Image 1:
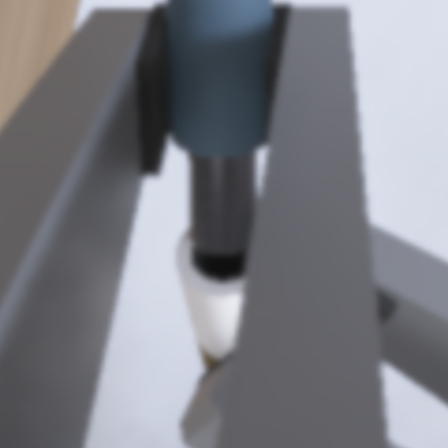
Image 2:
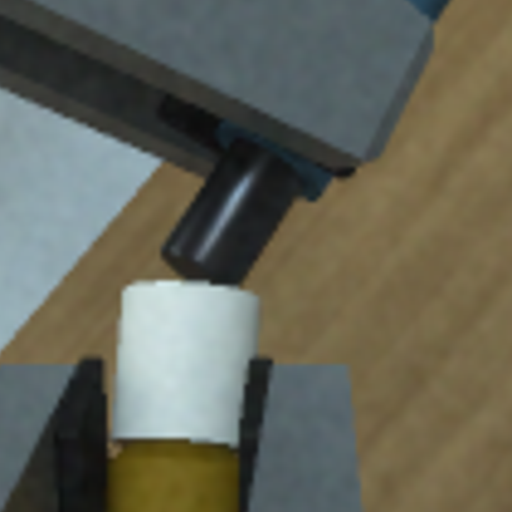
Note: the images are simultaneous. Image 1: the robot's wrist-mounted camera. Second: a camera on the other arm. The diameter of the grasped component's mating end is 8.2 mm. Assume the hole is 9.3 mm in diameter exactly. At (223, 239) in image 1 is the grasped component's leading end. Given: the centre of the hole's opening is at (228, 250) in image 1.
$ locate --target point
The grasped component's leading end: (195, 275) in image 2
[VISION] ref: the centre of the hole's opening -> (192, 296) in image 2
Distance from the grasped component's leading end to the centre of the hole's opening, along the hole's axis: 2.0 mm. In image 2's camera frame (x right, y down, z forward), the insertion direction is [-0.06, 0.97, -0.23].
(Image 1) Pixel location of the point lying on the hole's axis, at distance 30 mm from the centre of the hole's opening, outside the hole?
(189, 82)
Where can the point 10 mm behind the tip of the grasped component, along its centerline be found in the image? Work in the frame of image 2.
(252, 188)
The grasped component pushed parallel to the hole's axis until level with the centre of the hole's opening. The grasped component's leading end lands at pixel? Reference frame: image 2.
(193, 296)
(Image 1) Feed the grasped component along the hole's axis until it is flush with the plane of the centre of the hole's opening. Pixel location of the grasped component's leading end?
(225, 249)
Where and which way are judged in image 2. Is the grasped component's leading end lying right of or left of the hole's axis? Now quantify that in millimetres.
0.1 mm right
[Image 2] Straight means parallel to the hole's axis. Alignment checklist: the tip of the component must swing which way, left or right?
right
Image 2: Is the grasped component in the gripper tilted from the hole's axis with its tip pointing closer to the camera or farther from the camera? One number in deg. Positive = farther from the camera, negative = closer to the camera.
-3
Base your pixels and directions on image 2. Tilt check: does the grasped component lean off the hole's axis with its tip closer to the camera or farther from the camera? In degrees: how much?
3 degrees closer
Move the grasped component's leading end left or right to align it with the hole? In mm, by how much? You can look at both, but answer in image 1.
0.2 mm right
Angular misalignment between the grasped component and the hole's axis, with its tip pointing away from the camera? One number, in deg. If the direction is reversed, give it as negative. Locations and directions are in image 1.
-26
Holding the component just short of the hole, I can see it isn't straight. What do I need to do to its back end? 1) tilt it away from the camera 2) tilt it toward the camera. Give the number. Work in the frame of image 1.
2
